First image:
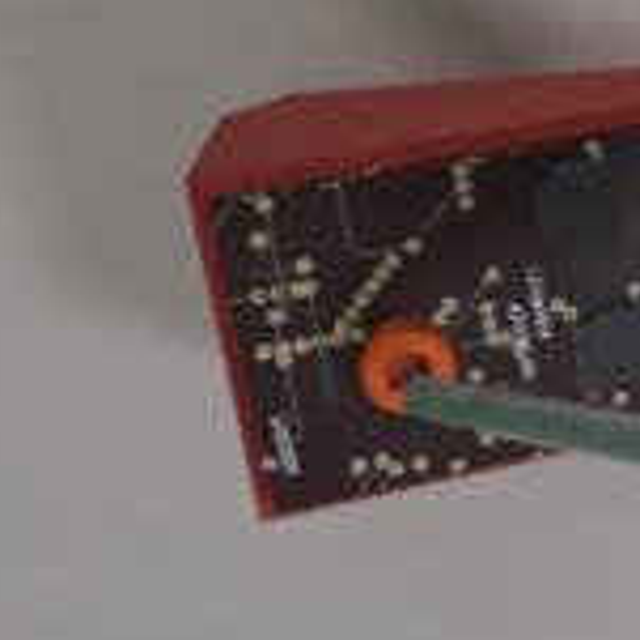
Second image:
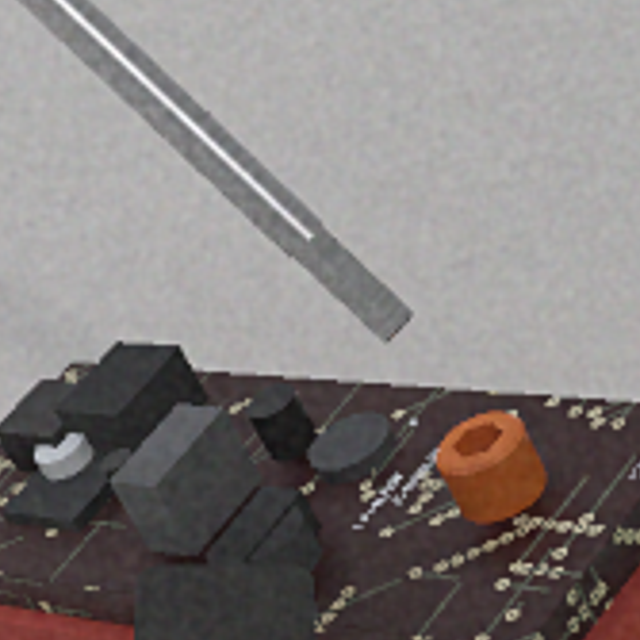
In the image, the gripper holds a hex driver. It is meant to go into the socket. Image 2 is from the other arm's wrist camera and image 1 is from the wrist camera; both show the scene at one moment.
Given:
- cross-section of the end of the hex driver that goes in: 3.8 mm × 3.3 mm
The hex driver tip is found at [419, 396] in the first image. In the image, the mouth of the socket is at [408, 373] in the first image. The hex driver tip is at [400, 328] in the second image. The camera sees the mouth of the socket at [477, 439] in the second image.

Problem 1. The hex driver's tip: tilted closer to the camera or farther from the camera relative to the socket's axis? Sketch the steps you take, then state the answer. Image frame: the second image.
If it were straight, the hex driver would be seen about 61° from end-on
It's seen about 85° from end-on
Its tail end leans 85 - 61 = 24° farther from the camera, so its tip points closer to the camera
Answer: Closer

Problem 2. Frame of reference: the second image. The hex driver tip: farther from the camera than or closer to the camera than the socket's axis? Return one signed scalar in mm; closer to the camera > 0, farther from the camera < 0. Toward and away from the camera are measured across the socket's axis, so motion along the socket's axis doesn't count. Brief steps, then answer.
The second image: tip at [400, 328], socket at [477, 439]
The first image: tip at [419, 396], socket at [408, 373]
Let g be the gap along the axis, d the offset away from the second image's camera, and s the offset to the right in the second image
s ≈ -1.6 mm
In the second image it looks 10.4 mm out along the axis: 0.85 g + 0.53 d = 10.4
In the first image it looks 0.8 mm across the axis (right is positive): 0.86 d - 0.51 s = 0.8
Solving: g = 12.2 mm, d = 0.0 mm
Answer: 0.0

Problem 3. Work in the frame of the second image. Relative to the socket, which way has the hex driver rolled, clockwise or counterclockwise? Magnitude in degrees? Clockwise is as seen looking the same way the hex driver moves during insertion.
Clockwise, 5 degrees

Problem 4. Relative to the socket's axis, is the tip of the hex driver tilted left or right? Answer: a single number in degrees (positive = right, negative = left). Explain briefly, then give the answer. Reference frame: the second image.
Tip at [400, 328]
30 mm back along its center line: [116, 59]
If it were straight, that would be at [237, 1]
The difference has a component of 138.7 px left
At about 13.53 px/mm, that's 138.7 / 13.53 = 10.3 mm
Its tail end leans asin(10.3 / 30) = 20° that way, so its tip points right
Answer: 20

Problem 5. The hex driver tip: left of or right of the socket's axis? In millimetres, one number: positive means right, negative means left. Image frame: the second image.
-1.6

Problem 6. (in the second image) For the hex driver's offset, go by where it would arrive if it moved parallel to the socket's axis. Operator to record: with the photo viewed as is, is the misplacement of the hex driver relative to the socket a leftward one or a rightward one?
Leftward
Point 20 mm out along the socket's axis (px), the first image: [409, 439]
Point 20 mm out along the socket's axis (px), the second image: [379, 240]
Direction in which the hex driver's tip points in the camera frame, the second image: [0.73, 0.66, 0.15]
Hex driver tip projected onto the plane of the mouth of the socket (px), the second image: [459, 448]
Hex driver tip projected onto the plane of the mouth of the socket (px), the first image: [418, 357]
